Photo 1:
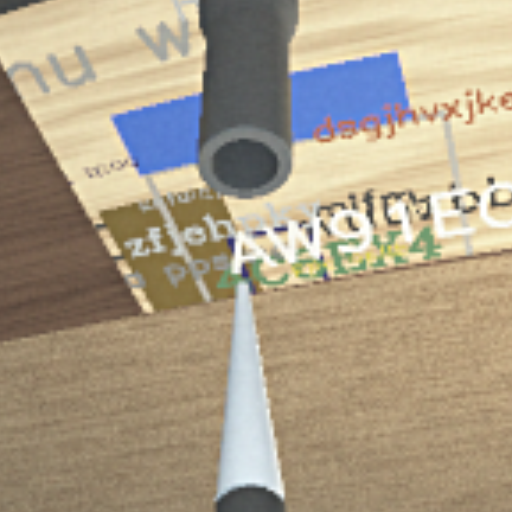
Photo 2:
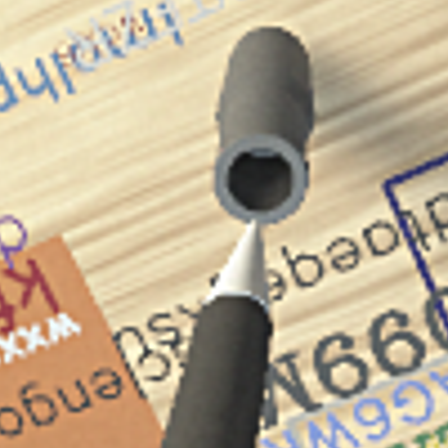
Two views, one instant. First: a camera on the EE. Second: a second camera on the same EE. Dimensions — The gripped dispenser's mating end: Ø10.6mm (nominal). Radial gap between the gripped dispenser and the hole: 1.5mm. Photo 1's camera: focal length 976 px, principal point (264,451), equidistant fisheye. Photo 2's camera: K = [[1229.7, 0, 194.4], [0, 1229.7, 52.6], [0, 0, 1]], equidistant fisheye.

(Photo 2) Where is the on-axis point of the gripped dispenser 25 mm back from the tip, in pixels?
(245,277)
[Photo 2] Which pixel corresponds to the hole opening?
(260,180)
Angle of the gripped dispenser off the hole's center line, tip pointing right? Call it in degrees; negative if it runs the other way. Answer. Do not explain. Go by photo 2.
2
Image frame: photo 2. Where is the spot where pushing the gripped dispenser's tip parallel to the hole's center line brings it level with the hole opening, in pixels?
(259,176)
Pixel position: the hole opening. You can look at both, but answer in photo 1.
(244,165)
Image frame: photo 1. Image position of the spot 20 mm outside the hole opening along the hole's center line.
(243,234)
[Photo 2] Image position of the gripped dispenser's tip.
(255,226)
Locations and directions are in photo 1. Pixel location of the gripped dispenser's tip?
(242,286)
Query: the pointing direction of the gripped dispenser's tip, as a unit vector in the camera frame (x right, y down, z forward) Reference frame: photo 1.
[-0.04, -0.84, 0.54]
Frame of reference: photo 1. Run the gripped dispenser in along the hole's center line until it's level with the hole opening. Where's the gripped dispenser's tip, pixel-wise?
(245,168)
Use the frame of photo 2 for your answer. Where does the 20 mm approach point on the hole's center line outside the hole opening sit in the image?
(258,209)
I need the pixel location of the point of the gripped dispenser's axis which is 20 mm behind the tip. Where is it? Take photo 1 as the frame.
(245,374)
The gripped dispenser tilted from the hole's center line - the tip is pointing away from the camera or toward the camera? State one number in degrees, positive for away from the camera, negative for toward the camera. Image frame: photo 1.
0
